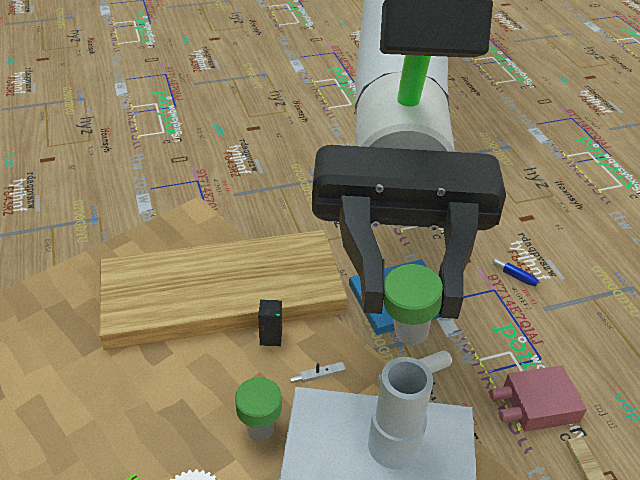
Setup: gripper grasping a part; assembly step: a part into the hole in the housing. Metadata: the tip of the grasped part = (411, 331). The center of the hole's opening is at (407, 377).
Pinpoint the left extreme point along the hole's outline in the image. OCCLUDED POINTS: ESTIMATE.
(388, 373)

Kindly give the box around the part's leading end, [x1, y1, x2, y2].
[395, 318, 428, 345]

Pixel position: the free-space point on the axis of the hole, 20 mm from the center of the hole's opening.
(411, 354)

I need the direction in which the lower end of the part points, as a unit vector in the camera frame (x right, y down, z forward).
[0.09, 0.69, 0.72]

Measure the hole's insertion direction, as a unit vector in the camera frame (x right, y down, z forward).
[-0.03, 0.73, 0.68]

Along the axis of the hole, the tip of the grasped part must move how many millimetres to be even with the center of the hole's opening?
24.7 mm

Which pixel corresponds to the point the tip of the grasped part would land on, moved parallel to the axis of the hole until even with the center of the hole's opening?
(406, 360)

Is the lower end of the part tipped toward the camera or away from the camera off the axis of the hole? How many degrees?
5° away

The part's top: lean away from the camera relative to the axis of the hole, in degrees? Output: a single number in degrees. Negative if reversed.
-5

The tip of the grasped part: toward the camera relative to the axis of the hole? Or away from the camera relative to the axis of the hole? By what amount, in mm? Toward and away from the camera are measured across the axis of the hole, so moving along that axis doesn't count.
11.4 mm away

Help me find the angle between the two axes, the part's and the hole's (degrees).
7
